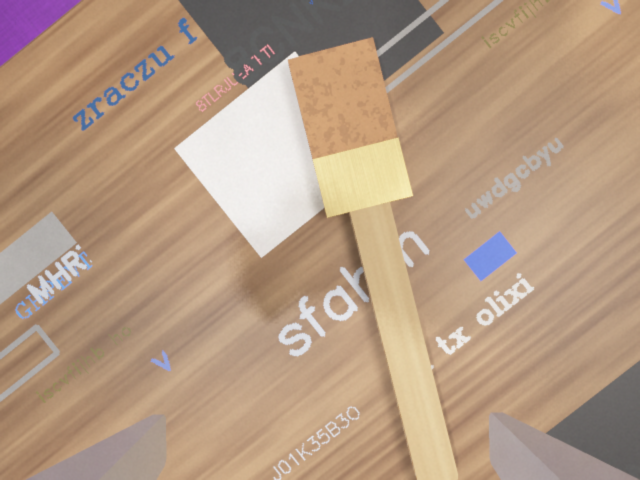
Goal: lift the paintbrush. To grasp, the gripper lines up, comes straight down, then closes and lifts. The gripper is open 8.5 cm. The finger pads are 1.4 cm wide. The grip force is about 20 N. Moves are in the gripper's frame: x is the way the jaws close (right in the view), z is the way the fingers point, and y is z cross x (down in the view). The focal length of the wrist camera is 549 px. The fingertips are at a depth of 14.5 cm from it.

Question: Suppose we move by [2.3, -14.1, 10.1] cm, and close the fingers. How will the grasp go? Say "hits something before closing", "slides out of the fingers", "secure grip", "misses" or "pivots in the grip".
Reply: slides out of the fingers

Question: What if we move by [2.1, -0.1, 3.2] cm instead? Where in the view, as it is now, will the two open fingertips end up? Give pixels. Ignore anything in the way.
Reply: [259, 396] and [525, 395]

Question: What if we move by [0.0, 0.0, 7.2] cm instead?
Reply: [218, 368] and [434, 366]

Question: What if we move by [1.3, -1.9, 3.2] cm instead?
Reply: [236, 342] and [501, 340]

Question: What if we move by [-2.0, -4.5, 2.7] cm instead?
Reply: [126, 263] and [399, 260]

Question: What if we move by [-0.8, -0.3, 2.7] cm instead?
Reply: [166, 396] and [439, 394]

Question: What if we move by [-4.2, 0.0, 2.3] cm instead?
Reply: [50, 410] and [328, 408]

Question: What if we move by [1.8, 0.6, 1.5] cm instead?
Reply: [242, 436] and [534, 435]
